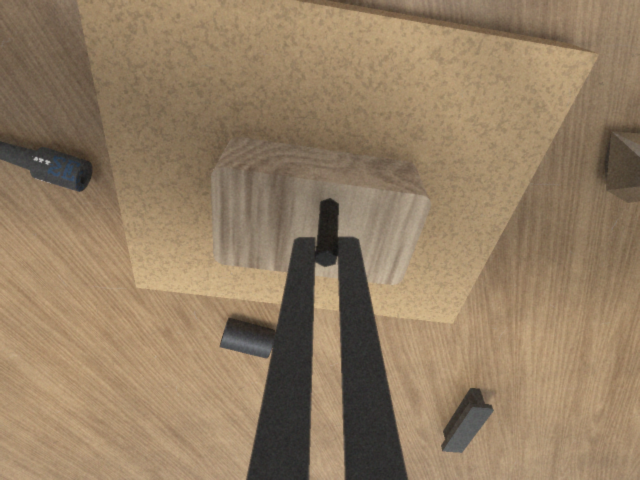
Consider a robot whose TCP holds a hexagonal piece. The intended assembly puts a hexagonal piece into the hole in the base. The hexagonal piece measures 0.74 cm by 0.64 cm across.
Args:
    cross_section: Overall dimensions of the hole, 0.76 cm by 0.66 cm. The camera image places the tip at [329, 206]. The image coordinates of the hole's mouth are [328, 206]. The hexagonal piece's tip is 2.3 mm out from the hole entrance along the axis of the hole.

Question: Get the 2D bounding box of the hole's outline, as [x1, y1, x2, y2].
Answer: [319, 198, 338, 215]

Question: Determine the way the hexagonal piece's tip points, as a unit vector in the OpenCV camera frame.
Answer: [0.06, -0.68, 0.73]

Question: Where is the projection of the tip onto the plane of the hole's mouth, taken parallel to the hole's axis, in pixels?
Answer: [329, 203]

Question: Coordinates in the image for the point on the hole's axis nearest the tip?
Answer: [328, 210]

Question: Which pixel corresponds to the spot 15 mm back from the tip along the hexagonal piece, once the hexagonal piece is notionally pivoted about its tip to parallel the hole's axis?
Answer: [329, 231]

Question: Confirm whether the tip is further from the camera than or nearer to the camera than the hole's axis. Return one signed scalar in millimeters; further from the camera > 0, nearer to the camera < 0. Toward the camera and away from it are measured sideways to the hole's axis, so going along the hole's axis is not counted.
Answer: -1.6

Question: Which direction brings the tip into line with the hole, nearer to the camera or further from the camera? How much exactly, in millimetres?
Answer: 1.6 mm further

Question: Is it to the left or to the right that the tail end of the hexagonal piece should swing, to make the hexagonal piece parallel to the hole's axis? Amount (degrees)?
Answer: 3° right

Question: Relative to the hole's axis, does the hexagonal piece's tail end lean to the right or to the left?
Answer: left

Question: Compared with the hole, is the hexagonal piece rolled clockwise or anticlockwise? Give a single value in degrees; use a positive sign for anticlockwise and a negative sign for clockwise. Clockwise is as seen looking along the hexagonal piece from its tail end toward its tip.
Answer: 2

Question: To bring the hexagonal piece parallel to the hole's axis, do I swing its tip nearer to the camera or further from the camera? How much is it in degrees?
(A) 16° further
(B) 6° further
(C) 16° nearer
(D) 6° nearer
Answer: B

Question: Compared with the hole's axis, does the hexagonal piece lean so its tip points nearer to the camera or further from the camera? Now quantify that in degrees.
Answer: 6° nearer
